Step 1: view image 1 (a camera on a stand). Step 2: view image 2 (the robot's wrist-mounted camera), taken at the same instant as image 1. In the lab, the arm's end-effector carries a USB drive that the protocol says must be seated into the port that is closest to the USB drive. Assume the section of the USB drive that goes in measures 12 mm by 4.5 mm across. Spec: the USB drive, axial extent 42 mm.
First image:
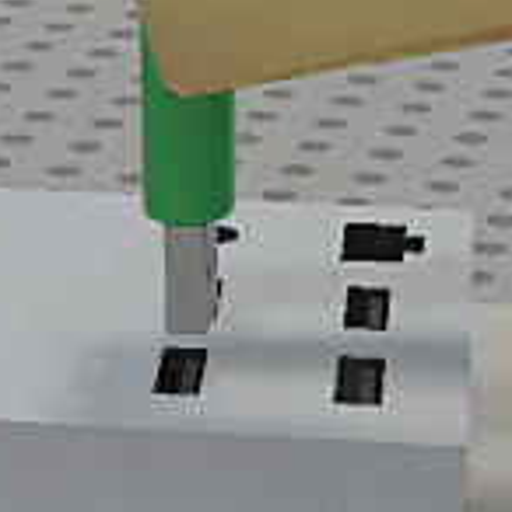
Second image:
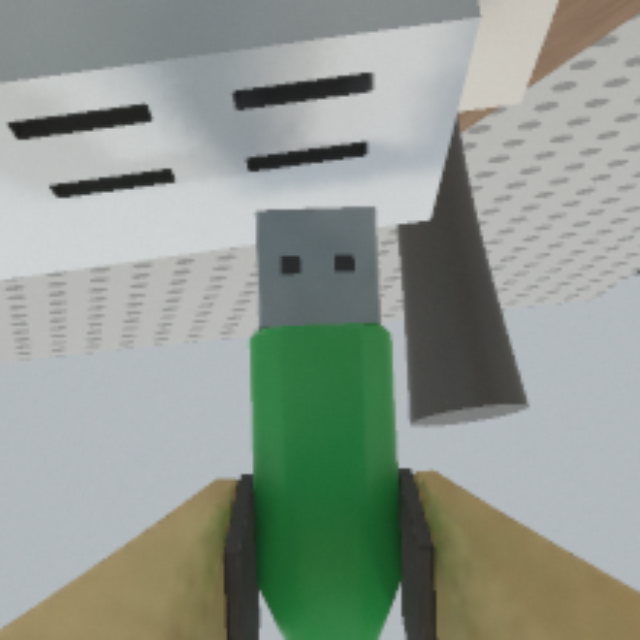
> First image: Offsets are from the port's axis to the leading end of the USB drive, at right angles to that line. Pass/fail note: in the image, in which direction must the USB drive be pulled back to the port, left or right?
Left

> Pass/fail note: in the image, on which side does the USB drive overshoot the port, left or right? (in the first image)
Right

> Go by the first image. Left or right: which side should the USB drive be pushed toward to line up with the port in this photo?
left

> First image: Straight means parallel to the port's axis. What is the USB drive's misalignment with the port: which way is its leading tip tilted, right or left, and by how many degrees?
Right, 2 degrees

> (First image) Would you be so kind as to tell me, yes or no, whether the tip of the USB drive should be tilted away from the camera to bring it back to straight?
Yes
